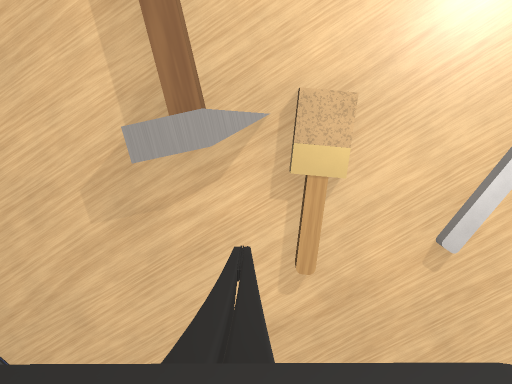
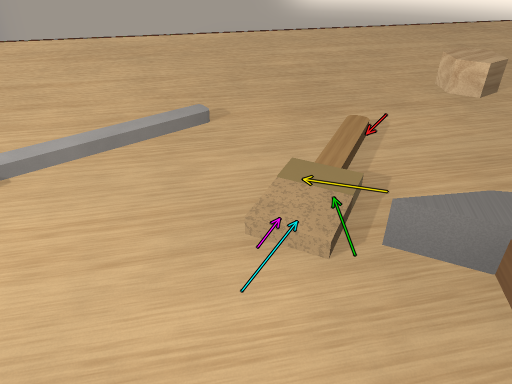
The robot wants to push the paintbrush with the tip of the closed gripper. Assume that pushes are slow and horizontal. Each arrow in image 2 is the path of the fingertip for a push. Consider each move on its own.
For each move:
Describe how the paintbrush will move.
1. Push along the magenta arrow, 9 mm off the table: It slides along with almost no turn.
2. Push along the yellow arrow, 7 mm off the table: It slides, and turns clockwise by about 20° (seen from above).
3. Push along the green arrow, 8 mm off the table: It slides, and turns clockwise by about 10° (seen from above).
